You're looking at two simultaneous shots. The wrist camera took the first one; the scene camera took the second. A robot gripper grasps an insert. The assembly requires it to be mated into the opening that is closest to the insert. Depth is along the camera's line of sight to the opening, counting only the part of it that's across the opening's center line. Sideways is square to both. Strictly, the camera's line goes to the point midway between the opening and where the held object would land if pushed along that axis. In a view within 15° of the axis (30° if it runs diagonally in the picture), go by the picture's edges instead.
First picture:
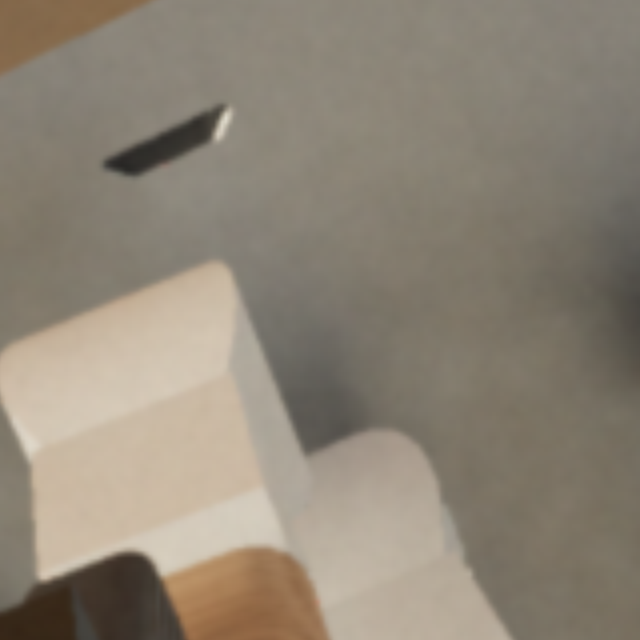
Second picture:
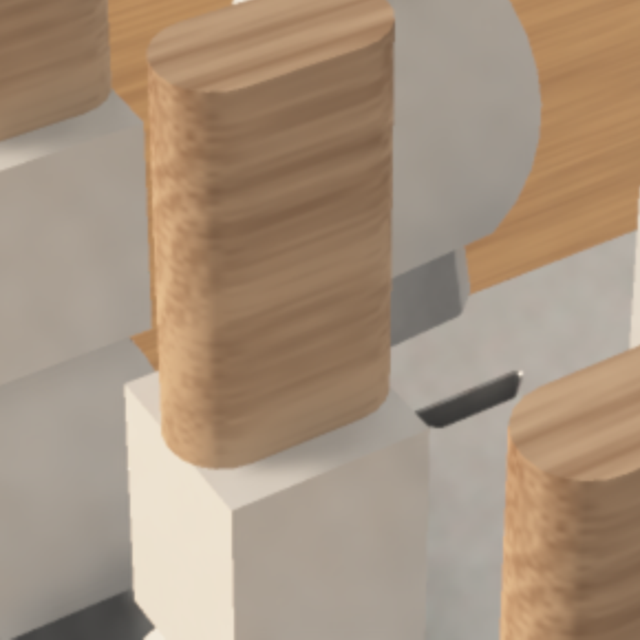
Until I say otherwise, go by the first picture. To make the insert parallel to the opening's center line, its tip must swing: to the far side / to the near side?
Near side
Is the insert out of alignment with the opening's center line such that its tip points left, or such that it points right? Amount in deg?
Right, 4°
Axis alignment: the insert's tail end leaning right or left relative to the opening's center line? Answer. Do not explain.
Left
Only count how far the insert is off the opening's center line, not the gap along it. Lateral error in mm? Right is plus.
-8 mm
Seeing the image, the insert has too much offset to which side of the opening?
The left
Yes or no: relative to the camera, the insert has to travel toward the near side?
Yes
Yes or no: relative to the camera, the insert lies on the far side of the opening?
Yes
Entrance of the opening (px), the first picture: x=169, y=146
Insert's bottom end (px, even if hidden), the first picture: x=134, y=319
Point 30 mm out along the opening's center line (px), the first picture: x=269, y=314
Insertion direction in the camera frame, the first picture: [-0.09, -0.51, 0.85]
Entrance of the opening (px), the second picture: x=469, y=402
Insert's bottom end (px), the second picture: x=418, y=326
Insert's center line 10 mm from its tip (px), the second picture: x=400, y=201
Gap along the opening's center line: 13 mm
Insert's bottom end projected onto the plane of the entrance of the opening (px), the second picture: x=415, y=477
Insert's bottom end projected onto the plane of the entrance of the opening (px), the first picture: x=99, y=245
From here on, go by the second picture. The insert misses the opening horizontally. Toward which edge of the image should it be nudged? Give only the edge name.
right
